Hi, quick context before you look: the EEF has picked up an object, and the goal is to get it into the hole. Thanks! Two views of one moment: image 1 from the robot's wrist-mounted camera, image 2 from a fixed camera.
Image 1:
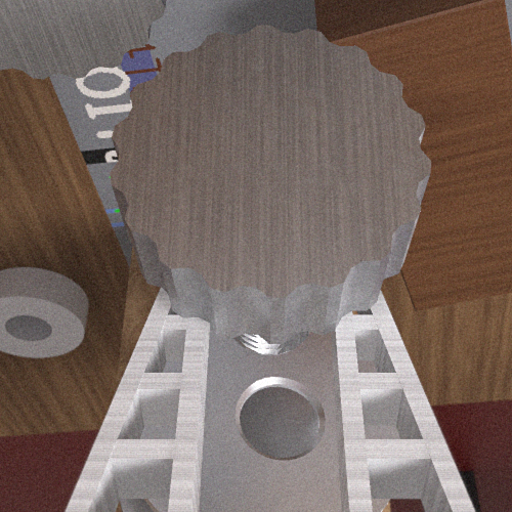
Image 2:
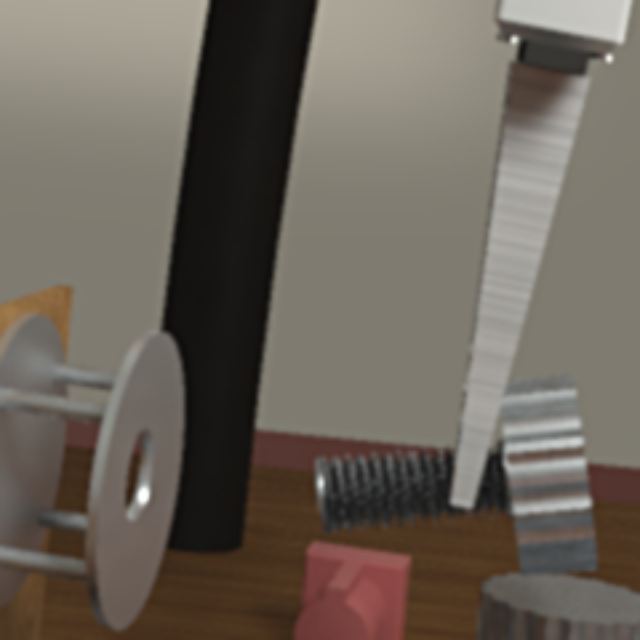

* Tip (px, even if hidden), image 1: [270, 313]
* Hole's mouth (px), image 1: [280, 417]
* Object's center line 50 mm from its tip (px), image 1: [270, 201]
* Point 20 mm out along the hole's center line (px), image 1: [292, 377]
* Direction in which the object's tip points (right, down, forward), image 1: [0.00, 0.48, 0.88]
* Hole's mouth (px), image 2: [139, 474]
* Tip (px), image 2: [320, 496]
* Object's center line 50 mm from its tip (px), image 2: [519, 477]
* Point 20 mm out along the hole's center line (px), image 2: [215, 486]
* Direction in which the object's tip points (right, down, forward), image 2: [-0.98, 0.12, 0.13]
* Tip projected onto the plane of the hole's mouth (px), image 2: [149, 468]
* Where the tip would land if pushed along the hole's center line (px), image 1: [246, 414]
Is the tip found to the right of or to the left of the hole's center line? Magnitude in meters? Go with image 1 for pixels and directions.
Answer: Left, 0.0087 m
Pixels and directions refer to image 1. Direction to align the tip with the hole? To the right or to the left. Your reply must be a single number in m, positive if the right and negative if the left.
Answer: 0.0087
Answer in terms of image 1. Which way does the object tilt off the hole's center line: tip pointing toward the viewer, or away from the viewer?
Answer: Away
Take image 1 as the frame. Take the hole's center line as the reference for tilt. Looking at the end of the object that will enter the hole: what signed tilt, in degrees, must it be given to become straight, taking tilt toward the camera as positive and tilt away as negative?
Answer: 14°
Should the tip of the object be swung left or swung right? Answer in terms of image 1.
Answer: It should be swung left.
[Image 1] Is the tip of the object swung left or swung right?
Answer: It's swung right.
